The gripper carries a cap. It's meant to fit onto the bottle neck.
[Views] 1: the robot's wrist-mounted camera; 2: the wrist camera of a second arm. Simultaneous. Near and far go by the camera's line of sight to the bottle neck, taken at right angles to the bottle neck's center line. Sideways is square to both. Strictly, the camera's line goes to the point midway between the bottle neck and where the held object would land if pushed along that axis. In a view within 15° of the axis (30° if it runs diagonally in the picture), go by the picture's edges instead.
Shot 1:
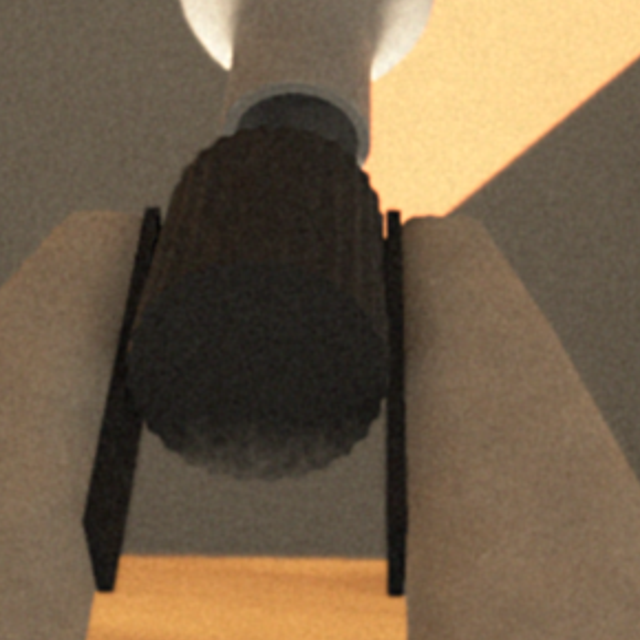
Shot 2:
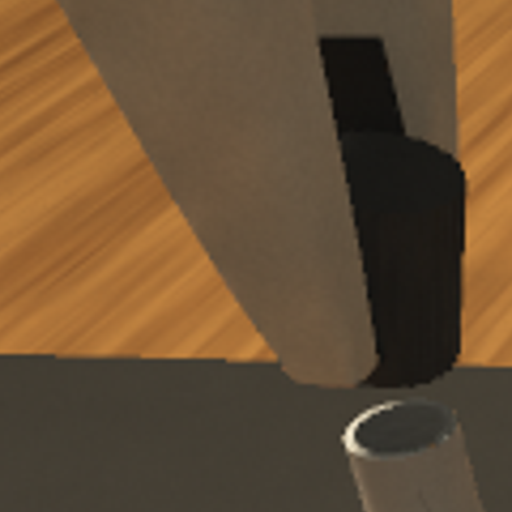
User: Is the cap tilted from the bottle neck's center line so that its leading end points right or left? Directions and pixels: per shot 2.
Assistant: Left
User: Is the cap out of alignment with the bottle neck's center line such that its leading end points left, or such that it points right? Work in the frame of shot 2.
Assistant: Left
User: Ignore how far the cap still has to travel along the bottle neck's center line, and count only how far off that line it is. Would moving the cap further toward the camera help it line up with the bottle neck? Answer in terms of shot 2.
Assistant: Yes
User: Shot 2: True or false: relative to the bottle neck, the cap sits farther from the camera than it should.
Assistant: True
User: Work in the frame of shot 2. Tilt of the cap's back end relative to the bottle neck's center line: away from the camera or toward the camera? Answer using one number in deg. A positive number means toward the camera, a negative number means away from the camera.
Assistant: 8
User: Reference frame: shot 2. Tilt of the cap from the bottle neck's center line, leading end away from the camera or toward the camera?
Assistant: Away
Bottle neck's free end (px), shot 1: (295, 142)
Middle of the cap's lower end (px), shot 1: (276, 223)
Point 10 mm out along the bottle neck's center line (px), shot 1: (290, 215)
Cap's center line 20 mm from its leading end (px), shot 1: (261, 348)
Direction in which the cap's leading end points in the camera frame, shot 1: [0.00, -0.41, 0.91]
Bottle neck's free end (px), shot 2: (400, 427)
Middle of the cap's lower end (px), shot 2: (381, 344)
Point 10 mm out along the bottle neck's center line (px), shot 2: (380, 356)
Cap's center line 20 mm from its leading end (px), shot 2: (382, 197)
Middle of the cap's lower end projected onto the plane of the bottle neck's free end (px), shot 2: (403, 422)
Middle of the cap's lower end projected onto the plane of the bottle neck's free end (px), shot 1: (282, 143)
